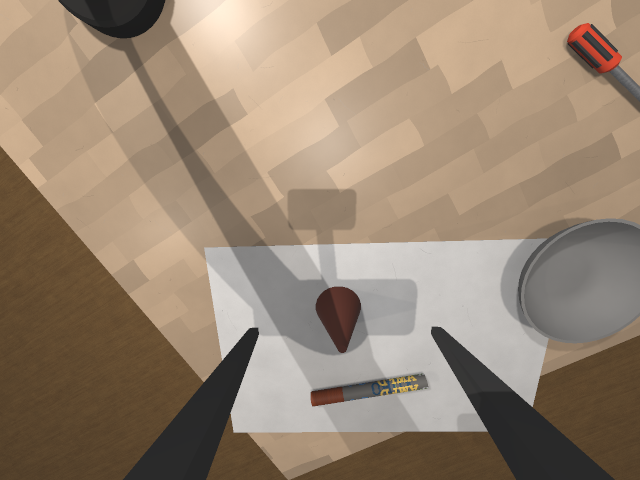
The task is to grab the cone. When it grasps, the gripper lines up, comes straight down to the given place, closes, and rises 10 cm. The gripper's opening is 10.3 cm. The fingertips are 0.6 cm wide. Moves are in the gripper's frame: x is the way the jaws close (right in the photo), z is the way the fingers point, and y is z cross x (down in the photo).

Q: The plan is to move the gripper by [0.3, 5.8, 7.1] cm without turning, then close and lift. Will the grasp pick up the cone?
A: Yes

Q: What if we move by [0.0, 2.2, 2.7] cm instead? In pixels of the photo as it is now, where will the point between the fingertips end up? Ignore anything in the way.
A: [341, 333]

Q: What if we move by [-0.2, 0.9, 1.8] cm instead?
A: [339, 326]
